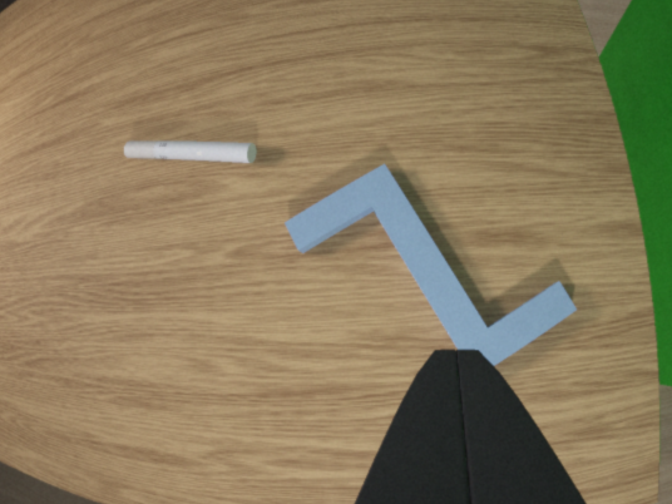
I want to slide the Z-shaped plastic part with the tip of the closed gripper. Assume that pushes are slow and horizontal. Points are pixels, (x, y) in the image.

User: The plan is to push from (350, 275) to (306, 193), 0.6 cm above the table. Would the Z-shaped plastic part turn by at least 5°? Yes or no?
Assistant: Yes
